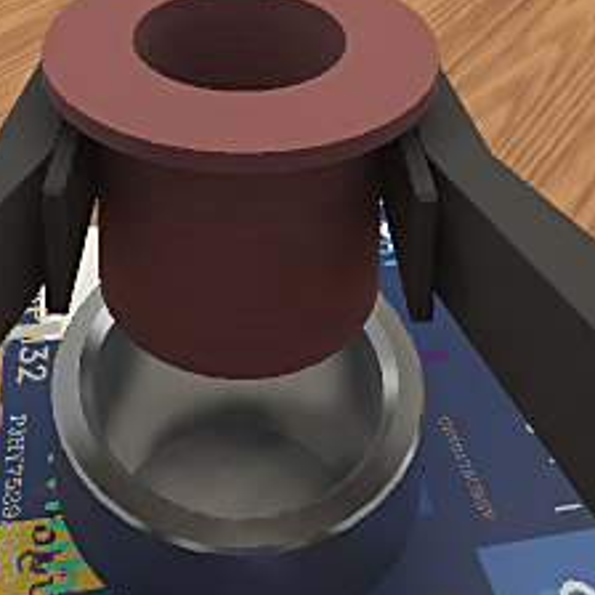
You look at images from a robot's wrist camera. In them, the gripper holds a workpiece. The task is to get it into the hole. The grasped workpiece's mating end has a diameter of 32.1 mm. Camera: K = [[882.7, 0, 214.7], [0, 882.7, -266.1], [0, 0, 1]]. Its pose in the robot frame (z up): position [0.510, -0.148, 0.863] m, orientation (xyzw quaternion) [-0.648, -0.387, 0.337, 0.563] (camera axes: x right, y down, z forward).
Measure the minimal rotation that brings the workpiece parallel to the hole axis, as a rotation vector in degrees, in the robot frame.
[0, 0, 0]
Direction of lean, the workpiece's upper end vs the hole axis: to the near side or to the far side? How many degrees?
0.0°
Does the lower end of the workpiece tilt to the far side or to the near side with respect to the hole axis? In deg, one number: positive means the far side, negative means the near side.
0.0
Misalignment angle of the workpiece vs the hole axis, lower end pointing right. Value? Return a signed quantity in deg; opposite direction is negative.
0.0
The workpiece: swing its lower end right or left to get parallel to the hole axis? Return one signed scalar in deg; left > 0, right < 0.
0.0
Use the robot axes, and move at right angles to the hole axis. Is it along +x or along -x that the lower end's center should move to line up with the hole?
-x
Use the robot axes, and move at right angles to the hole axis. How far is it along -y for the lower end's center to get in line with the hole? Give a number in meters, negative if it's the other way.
-0.0005
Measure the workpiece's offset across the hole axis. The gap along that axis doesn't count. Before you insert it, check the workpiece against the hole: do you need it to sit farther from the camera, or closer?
Farther
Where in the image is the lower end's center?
(238, 260)
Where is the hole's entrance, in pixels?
(237, 358)
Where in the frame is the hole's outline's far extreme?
(237, 254)
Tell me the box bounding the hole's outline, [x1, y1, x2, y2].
[92, 254, 384, 503]
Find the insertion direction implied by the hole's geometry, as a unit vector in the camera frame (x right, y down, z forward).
[0.00, 0.99, 0.14]
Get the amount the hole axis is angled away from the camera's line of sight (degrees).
46.7°
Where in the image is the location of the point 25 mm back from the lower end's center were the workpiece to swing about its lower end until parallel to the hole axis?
(238, 57)
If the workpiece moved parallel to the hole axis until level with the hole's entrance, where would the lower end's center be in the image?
(238, 366)
